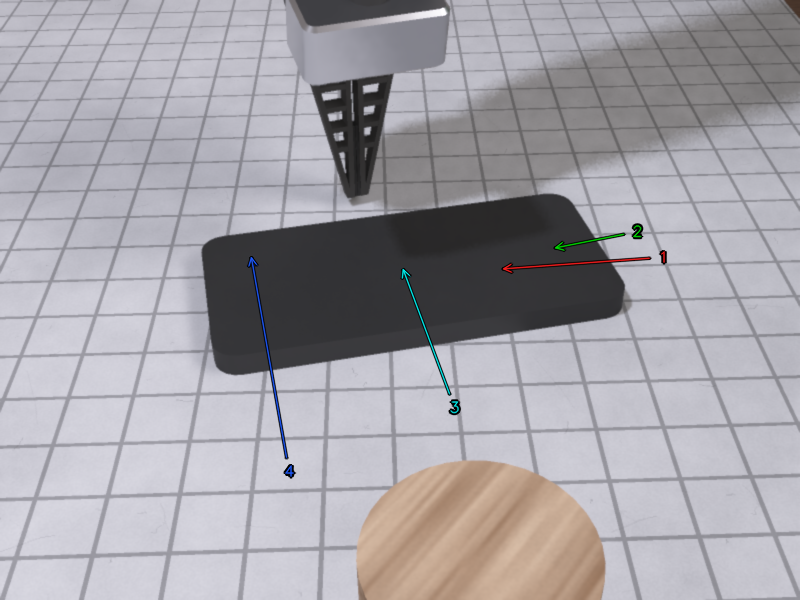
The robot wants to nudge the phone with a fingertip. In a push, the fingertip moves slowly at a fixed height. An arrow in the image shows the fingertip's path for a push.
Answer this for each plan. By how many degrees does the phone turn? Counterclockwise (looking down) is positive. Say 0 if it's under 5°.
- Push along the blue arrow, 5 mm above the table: -35
